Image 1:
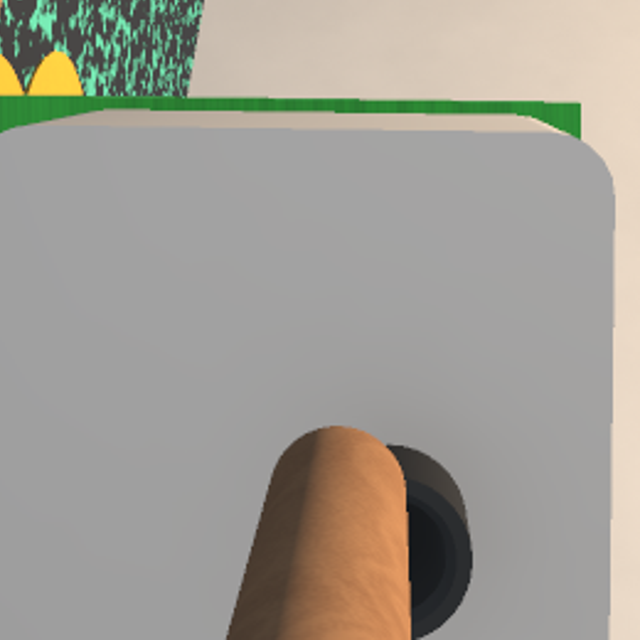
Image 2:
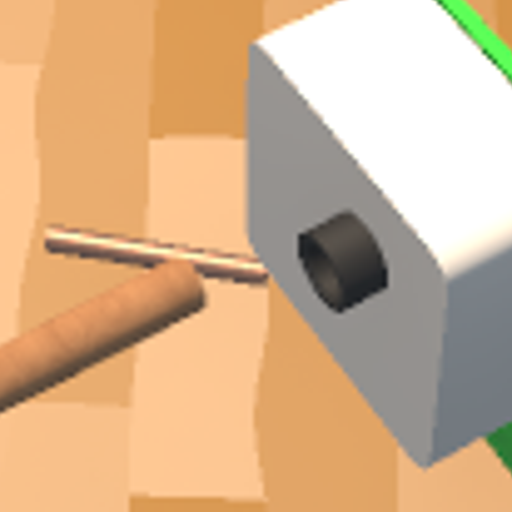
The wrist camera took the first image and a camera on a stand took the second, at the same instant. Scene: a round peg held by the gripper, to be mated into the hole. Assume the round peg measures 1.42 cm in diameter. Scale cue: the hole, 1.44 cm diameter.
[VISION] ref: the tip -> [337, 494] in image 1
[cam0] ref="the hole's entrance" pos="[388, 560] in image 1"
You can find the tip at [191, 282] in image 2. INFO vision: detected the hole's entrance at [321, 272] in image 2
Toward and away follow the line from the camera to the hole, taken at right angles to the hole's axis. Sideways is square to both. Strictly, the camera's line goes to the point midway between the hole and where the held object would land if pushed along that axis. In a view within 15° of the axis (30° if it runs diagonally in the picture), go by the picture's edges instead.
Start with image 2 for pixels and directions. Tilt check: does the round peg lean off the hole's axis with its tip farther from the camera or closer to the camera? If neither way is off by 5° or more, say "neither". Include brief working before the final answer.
If it were straight, the round peg would be seen about 72° from end-on
It's seen about 72° from end-on
Its tail end leans 72 - 72 = 0°
Answer: neither
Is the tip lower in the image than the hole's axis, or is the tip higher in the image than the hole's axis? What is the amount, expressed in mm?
Higher, 12.0 mm
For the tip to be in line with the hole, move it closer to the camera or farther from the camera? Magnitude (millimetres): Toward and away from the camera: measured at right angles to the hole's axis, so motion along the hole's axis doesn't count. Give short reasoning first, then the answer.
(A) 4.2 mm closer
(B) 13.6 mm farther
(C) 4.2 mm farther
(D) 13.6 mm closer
Image 2: tip at [191, 282], hole at [321, 272]
Image 1: tip at [337, 494], hole at [388, 560]
Let g be the gap along the axis, d the offset away from image 2's camera, and s the offset downward in image 2
s ≈ -12.0 mm
In image 2 it looks 29.2 mm out along the axis: 0.94 g + 0.35 d = 29.2
In image 1 it looks -5.3 mm across the axis (right is positive): -0.85 d - 0.52 s = -5.3
Solving: g = 26.0 mm, d = 13.6 mm
Answer: D
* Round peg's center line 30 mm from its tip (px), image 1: [321, 627]
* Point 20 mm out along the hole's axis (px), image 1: [388, 634]
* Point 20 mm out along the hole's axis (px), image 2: [251, 308]
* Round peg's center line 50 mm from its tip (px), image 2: [11, 373]
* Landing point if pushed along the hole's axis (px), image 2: [281, 236]
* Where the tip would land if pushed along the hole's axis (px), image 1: [346, 420]
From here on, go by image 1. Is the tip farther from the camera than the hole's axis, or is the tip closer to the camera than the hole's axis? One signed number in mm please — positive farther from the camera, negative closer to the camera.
-17.0
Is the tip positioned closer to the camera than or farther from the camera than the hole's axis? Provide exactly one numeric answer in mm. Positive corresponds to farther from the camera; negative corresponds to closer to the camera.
-17.0
